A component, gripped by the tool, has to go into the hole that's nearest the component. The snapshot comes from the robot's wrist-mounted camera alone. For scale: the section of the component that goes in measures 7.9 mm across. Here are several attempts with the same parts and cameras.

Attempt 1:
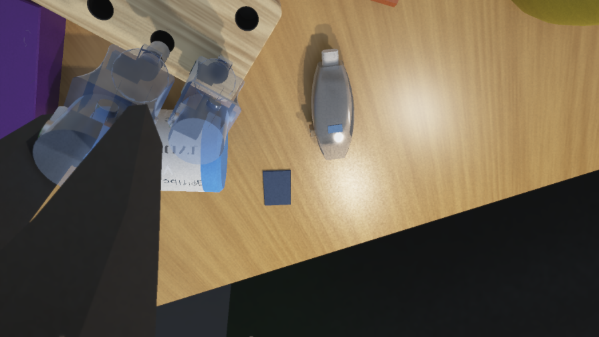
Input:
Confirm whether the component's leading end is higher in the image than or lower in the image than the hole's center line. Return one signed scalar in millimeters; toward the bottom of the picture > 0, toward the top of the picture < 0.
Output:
-0.1

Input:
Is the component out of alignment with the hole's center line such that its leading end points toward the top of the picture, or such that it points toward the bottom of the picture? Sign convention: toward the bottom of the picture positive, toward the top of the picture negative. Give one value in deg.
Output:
-0.1

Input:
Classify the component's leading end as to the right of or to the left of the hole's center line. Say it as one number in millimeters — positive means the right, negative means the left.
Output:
1.6

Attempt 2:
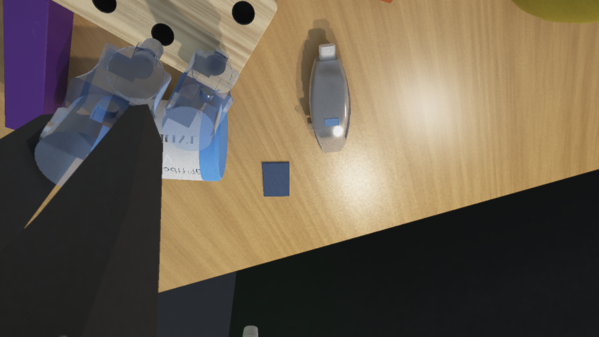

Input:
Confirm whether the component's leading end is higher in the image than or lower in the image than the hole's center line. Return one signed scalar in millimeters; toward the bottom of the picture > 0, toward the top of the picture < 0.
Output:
-0.9

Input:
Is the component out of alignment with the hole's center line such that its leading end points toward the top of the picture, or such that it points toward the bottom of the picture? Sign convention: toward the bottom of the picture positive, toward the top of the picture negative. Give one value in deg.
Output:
-0.6

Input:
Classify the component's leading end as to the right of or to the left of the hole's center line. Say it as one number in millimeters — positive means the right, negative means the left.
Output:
1.9
